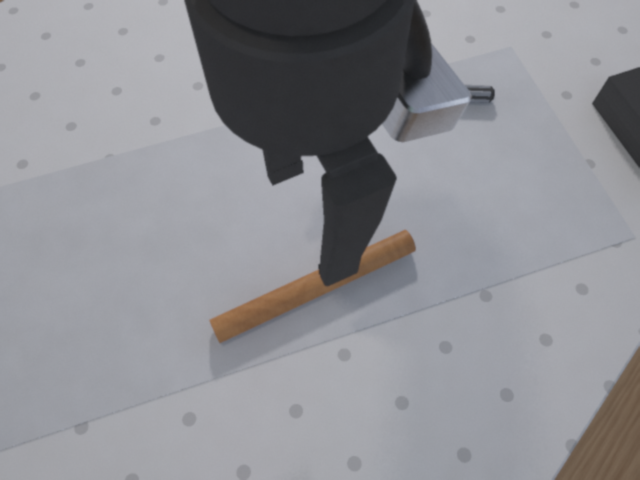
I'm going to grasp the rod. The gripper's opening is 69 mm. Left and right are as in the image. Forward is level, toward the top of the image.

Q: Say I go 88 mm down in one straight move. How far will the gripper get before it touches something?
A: All the way
